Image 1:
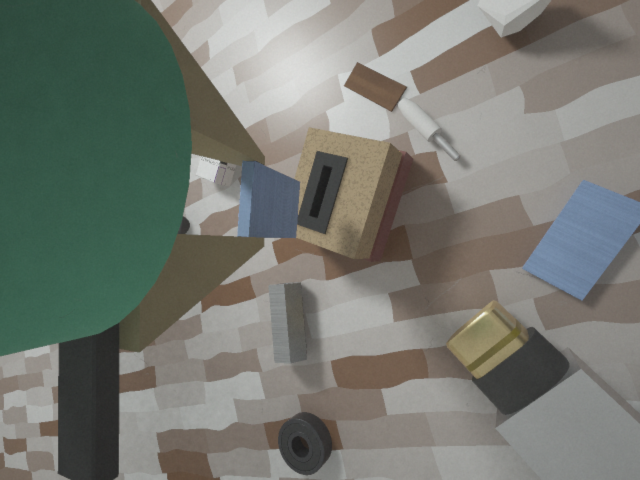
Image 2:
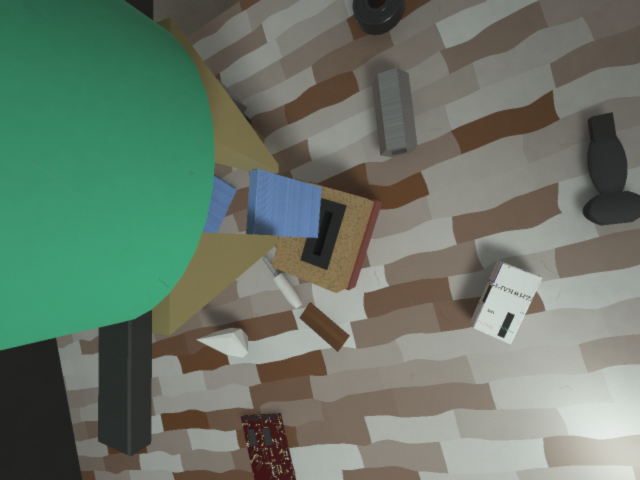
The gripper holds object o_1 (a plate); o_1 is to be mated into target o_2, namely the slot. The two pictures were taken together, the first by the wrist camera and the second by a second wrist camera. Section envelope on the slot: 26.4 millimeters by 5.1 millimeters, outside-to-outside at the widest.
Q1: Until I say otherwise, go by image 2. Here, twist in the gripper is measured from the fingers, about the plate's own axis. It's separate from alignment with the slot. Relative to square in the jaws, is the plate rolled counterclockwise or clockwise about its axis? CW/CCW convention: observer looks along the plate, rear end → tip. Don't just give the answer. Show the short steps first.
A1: Across its tip, its midline runs from [314, 237] to [318, 187]
Square in the fingers, that would run from [316, 237] to [316, 187]
So it's rolled about 5° clockwise
Answer: Clockwise

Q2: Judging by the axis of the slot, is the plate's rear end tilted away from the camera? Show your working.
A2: Tip at [316, 212]
30 mm back along its center line: [278, 206]
If it were straight, that would be at [289, 207]
The difference has a component of 11.7 px away from the camera
At about 2.02 px/mm, that's 11.7 / 2.02 = 5.8 mm
Its rear end leans asin(5.8 / 30) = 11° that way, so its tip points toward the camera
Answer: Yes

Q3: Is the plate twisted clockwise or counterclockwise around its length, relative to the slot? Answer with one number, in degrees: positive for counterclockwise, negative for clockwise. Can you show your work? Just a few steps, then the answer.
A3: Across its tip, its midline runs from [314, 237] to [318, 187]
Matched to the slot, that would run from [309, 236] to [322, 188]
So it's rolled about 13° counterclockwise
Answer: +13

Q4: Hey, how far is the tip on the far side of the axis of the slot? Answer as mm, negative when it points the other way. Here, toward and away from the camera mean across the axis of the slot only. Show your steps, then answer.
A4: Image 2: tip at [316, 212], slot at [322, 233]
Image 1: tip at [293, 209], slot at [320, 192]
Let g be the gap along the axis, d the offset away from image 2's camera, and s the offset downward in image 2
s ≈ -11.2 mm
In image 2 it looks 3.4 mm out along the axis: 0.37 g + 0.93 d + 0.08 s = 3.4
In image 1 it looks 9.4 mm out along the axis: 0.49 g - 0.85 d + 0.2 s = 9.4
Solving: g = 18.8 mm, d = -2.9 mm
Answer: -2.9

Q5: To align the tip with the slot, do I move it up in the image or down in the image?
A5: Down

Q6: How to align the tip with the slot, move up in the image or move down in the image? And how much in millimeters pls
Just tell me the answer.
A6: Down, 11.2 mm
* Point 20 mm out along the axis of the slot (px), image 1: [300, 185]
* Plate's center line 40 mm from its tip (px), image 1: [253, 200]
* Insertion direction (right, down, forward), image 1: [0.48, 0.02, 0.88]
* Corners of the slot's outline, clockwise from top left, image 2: [324, 210], [332, 212], [319, 256], [312, 253]
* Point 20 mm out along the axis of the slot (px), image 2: [308, 233]
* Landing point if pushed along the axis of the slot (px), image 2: [328, 214]
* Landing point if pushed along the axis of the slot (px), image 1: [313, 213]

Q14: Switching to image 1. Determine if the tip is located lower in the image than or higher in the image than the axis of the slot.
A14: Lower

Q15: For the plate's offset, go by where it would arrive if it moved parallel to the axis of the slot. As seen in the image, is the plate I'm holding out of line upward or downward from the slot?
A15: downward
